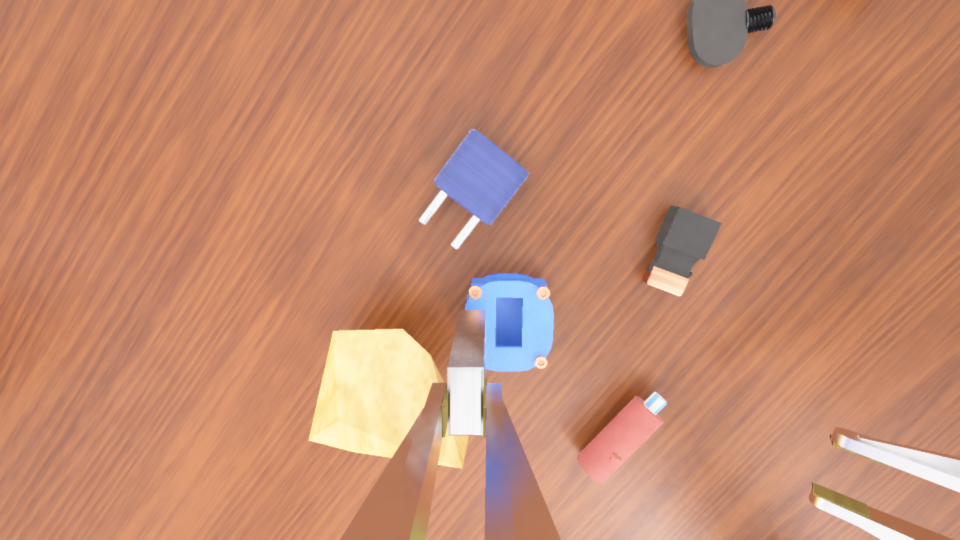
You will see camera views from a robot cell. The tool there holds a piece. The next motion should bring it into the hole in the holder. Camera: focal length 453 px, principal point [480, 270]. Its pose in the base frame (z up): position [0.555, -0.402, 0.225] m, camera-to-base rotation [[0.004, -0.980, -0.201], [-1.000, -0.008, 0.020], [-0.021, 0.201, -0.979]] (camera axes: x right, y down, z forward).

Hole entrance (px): [509, 322]
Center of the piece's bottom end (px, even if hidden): [472, 334]
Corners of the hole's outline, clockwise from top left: [496, 297], [522, 297], [521, 347], [495, 347]
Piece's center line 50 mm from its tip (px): [467, 382]
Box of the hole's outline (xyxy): [495, 297, 522, 347]
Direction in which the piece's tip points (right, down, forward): [0.02, -0.20, 0.98]
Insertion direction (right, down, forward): [0.02, -0.20, 0.98]
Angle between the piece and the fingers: 0°
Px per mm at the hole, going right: 2.1
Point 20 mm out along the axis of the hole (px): [511, 337]
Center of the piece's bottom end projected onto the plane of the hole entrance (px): [473, 327]
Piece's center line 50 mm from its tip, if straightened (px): [467, 382]

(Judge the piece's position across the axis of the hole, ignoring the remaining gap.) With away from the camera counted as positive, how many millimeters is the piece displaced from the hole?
2 mm

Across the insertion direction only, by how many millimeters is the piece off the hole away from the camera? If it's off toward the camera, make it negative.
+2 mm

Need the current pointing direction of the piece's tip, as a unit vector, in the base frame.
[0.00, 0.00, -1.00]

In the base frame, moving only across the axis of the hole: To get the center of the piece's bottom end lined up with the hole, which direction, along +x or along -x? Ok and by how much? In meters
+x, 0.002 m

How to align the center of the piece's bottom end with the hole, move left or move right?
Right
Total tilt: 0°
